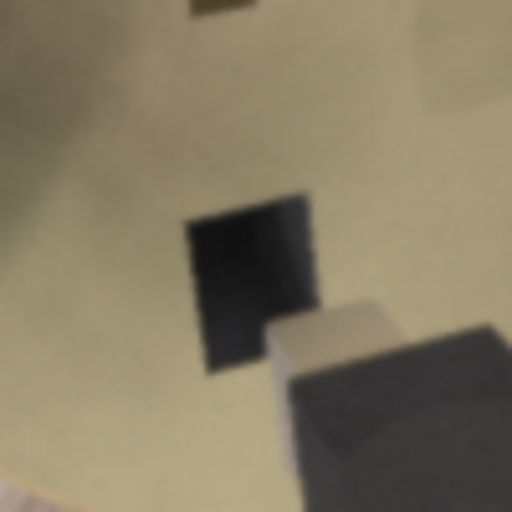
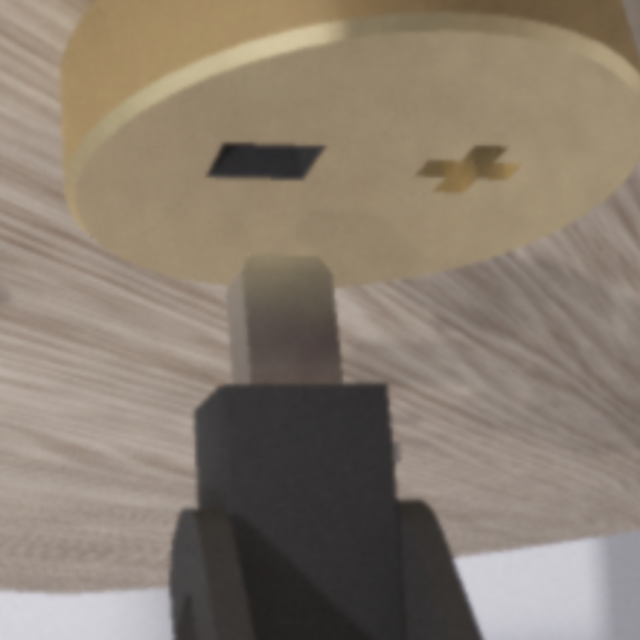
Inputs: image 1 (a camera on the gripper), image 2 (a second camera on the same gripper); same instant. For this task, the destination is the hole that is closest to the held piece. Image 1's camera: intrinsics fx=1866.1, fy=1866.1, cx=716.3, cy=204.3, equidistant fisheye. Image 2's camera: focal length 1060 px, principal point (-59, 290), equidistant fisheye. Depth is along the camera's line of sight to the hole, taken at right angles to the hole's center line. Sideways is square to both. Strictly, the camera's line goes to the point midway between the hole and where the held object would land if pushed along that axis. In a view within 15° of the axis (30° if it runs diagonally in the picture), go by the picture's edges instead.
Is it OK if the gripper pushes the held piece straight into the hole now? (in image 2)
Yes. It's lined up and straight, so push it straight in.
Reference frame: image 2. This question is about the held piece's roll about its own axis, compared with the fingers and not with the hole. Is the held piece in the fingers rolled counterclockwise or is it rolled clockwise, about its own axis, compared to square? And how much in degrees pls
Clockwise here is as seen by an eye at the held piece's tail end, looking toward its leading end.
0°
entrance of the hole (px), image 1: (256, 284)
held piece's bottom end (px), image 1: (316, 367)
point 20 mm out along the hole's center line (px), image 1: (385, 460)
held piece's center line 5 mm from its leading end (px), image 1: (350, 412)
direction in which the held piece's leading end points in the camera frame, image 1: [-0.51, -0.38, 0.77]
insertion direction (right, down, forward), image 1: [-0.51, -0.38, 0.77]
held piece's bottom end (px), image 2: (276, 264)
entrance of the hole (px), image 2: (264, 162)
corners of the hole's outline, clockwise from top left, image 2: (224, 143), (323, 147), (301, 179), (207, 176)
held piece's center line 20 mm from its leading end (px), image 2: (294, 485)
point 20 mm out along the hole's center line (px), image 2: (286, 369)
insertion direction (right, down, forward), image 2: [0.01, -0.94, 0.33]
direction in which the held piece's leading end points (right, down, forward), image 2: [0.01, -0.94, 0.33]
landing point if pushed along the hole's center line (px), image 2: (264, 162)
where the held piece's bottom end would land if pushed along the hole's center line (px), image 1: (256, 284)
